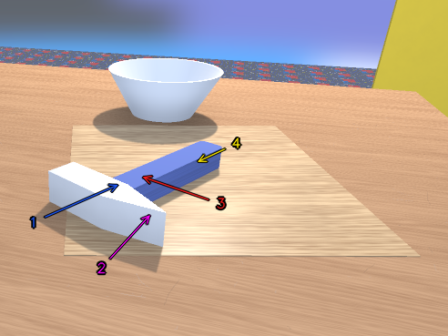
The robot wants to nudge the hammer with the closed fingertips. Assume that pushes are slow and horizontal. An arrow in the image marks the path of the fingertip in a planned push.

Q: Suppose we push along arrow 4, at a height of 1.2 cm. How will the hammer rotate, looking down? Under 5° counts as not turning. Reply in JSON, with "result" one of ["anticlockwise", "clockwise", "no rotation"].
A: {"result": "no rotation"}
